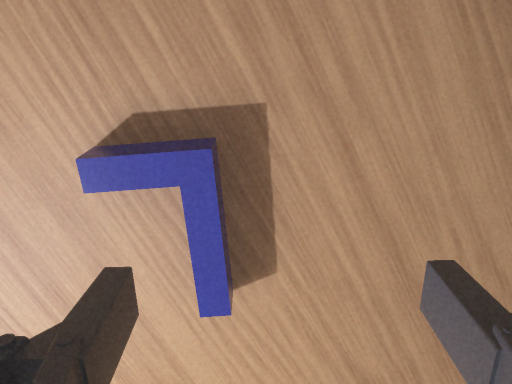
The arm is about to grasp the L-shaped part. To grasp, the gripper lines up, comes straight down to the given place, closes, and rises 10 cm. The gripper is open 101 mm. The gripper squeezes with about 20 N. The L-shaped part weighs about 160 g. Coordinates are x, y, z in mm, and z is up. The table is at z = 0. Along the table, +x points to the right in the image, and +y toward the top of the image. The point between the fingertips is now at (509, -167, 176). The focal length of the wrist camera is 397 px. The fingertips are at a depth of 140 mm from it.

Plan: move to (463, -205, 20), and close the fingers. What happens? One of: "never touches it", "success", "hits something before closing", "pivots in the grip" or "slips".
success

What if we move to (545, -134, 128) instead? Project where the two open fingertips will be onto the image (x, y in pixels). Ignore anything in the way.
(239, 163) and (470, 158)

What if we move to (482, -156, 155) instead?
(76, 236) and (335, 230)
